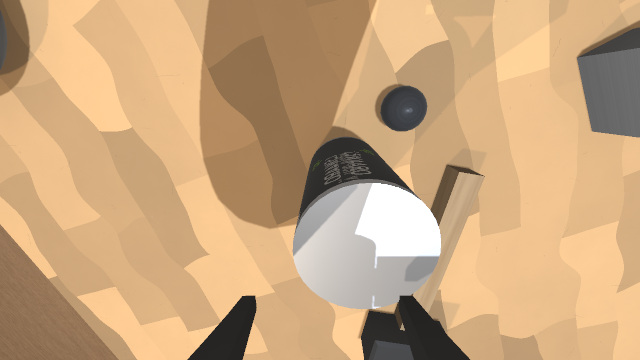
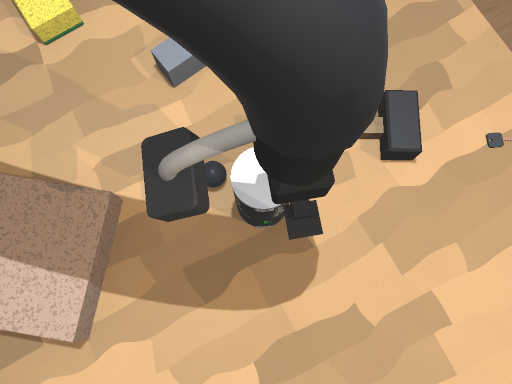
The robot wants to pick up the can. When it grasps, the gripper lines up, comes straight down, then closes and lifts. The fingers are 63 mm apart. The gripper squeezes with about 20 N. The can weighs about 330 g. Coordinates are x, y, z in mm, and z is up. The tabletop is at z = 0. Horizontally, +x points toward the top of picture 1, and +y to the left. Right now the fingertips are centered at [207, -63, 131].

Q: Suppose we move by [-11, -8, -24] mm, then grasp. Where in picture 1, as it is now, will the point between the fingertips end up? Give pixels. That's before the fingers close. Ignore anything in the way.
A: [341, 283]

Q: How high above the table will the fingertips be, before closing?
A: 107 mm

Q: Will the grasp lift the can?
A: No
